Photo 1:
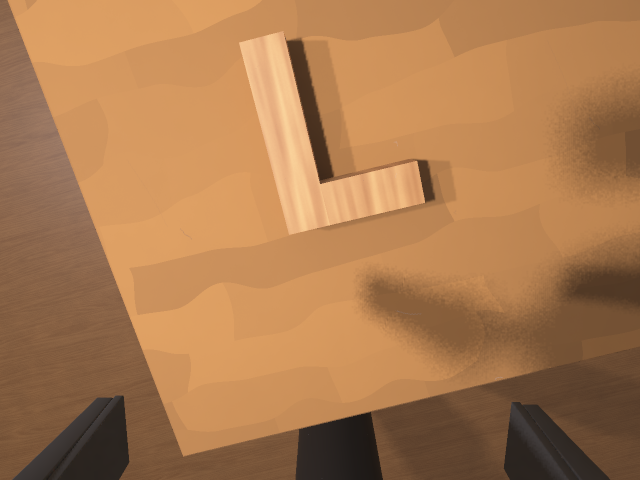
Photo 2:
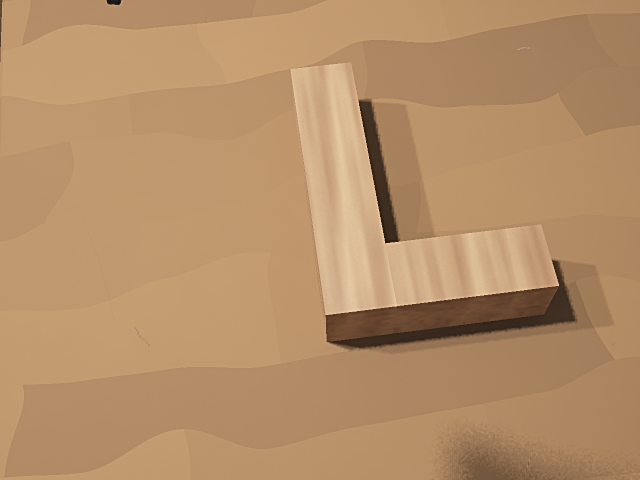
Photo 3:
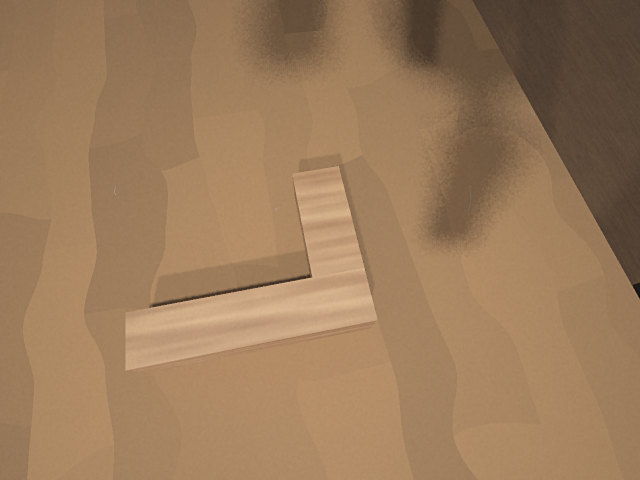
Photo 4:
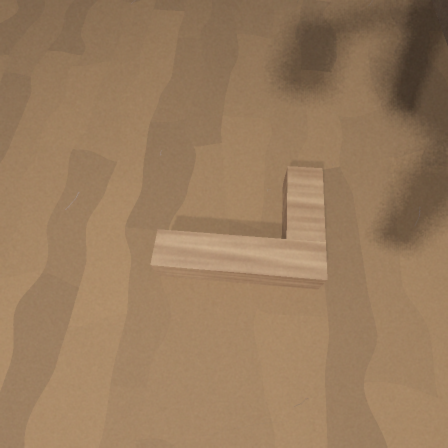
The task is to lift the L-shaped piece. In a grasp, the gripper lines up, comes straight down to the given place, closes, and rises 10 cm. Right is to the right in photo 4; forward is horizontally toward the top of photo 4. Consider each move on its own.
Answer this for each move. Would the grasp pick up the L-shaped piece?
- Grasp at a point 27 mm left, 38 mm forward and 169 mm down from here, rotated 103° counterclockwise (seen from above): Yes.
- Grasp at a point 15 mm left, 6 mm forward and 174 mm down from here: No.
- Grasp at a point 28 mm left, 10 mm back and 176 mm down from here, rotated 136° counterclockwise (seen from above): No.
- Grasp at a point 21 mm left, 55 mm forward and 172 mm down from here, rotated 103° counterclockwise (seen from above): Yes.
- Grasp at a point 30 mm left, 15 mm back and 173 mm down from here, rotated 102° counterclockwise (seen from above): No.
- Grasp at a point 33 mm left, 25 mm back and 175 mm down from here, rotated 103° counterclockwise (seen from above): No.
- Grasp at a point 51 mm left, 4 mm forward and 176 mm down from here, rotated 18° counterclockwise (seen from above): Yes.
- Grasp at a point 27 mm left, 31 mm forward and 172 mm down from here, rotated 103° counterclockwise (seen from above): Yes.
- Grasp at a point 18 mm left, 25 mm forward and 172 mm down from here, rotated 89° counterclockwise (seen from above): Yes.
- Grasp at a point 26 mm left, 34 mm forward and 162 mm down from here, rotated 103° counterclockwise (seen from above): Yes.
